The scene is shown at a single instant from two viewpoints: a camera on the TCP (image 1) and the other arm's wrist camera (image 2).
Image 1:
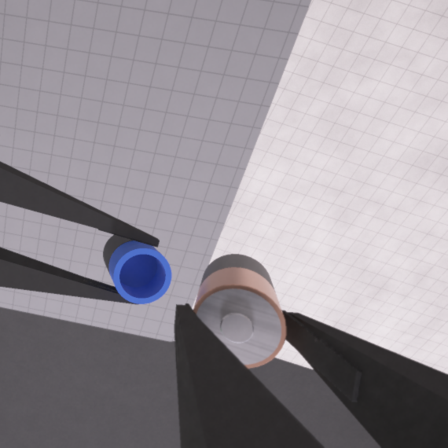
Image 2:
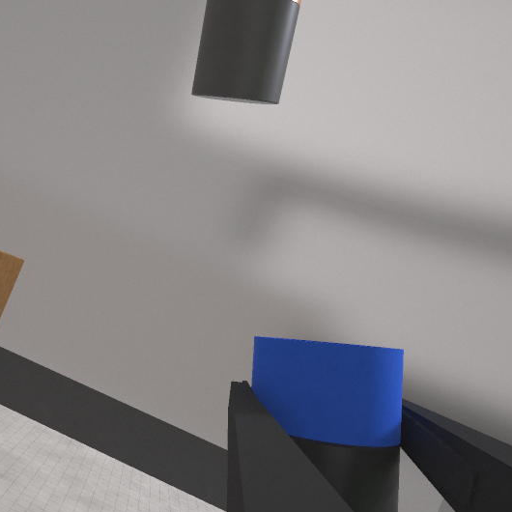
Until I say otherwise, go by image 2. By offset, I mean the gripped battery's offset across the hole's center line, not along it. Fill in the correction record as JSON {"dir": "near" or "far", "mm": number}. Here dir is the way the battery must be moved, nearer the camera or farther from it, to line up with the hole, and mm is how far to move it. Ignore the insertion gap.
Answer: {"dir": "near", "mm": 11}

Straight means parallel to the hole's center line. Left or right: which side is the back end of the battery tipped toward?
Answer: Right

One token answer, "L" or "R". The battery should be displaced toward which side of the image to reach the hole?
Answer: R

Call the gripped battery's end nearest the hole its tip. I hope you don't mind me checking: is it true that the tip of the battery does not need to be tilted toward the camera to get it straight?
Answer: No

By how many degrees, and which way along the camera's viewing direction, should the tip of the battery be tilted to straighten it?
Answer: 21° toward the camera

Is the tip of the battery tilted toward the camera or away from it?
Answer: away
